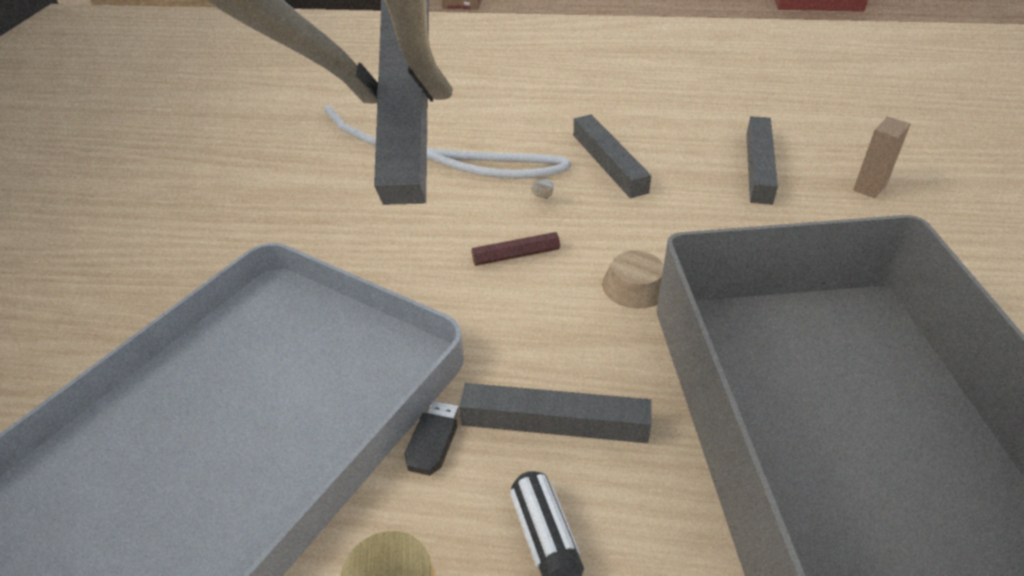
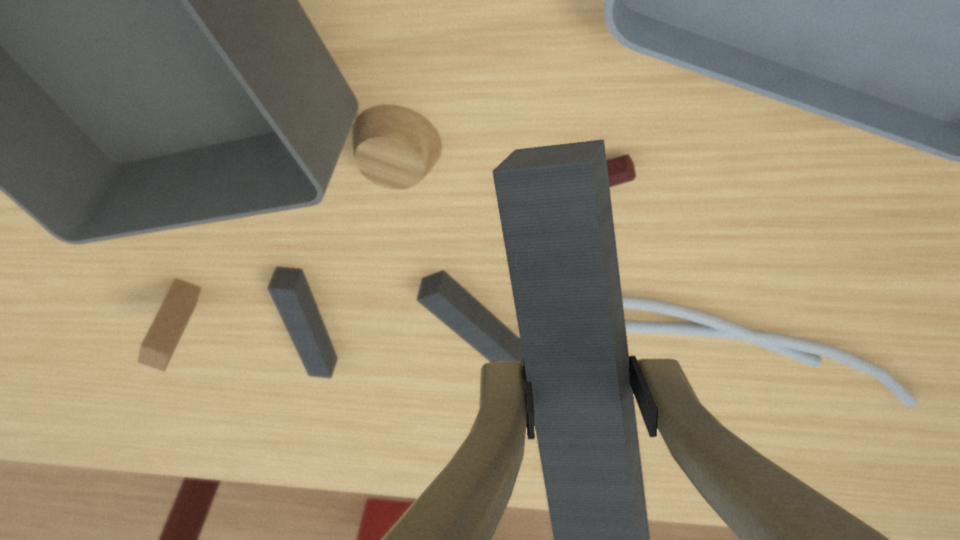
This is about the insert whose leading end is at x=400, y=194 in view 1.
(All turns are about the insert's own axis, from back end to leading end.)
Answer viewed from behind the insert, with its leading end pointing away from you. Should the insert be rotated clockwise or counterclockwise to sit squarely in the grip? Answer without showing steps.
clockwise
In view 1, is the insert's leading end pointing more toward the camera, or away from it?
toward
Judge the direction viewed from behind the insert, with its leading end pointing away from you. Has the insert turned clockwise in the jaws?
no
